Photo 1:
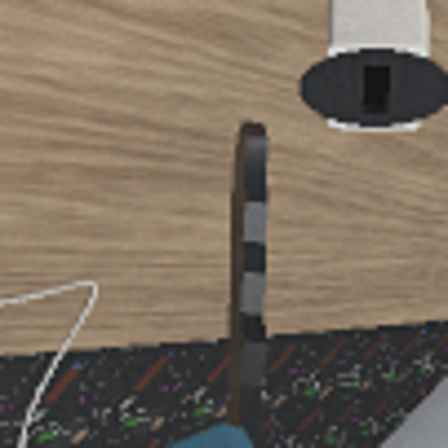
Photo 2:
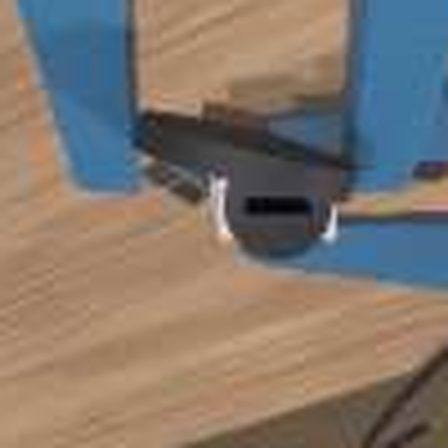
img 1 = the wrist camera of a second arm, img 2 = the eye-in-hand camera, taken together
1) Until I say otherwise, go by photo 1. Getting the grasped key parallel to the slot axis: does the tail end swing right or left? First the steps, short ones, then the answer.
Tip at (250, 127)
20 mm back along its center line: (248, 319)
If it were straight, that would be at (241, 317)
The difference has a component of 6.8 px right
At about 10.89 px/mm, that's 6.8 / 10.89 = 0.6 mm
Its tail end leans asin(0.6 / 20) = 2° that way, so its tip points left
Final answer: Left

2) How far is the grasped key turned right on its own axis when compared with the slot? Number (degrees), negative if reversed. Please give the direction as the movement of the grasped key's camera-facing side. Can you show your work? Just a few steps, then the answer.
Across its tip, its midline runs from (240, 126) to (261, 128)
Matched to the slot, that would run from (240, 128) to (261, 127)
So it's rolled about 14° right
Final answer: 14

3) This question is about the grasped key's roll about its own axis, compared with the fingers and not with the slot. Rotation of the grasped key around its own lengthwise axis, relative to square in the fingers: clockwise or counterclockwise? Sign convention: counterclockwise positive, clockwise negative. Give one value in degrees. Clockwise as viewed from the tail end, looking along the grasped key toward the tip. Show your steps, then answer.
Across its tip, its midline runs from (240, 126) to (261, 128)
Square in the fingers, that would run from (240, 128) to (261, 127)
So it's rolled about 14° clockwise
Final answer: -14

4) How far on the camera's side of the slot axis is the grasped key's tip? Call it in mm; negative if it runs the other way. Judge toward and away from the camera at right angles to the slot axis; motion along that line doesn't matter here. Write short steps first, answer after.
Tip at (250, 127), slot at (376, 89)
Gap along the axis ≈ 1.2 mm
Pushed straight in, it lands at (251, 117)
Its miss has a component of 30.8 px away from the camera
Scale that way ≈ 5.13 px/mm
Offset = 30.8 / 5.13 = 6.0 mm
Final answer: -6.0

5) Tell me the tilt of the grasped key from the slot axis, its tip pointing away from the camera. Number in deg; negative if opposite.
-1
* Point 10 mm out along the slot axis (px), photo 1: (376, 183)
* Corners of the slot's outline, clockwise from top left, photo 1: (364, 64), (391, 64), (387, 113), (362, 112)
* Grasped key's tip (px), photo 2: (235, 114)
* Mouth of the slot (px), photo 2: (278, 205)
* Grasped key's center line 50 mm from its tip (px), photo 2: (247, 161)
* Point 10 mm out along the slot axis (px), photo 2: (284, 216)
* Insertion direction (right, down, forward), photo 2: [0.06, -0.31, 0.95]
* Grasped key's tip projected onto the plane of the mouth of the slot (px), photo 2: (235, 114)

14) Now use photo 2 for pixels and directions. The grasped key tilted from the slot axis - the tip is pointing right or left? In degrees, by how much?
Right, 1°

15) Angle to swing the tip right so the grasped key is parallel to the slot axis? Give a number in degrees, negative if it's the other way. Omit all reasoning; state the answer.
-1
